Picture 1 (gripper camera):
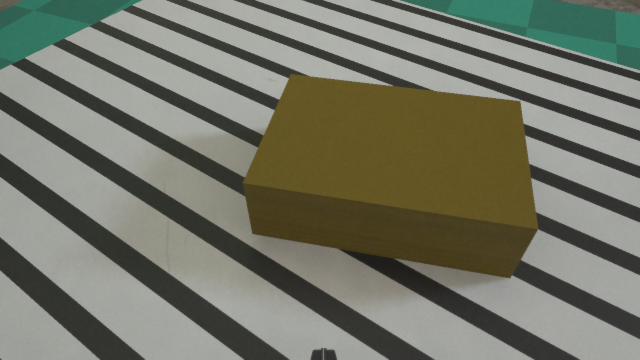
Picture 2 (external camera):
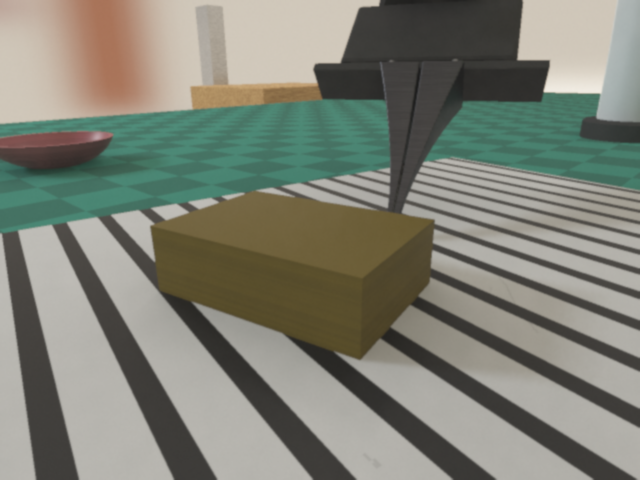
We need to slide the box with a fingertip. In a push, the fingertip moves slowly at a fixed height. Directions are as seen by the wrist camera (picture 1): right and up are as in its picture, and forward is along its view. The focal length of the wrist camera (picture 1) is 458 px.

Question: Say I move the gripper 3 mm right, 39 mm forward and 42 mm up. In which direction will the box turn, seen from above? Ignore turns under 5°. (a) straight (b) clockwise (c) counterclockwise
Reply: b

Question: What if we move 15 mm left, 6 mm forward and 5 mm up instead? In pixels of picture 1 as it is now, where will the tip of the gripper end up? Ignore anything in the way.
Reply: (266, 326)

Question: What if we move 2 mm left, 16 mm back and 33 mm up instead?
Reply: (317, 231)
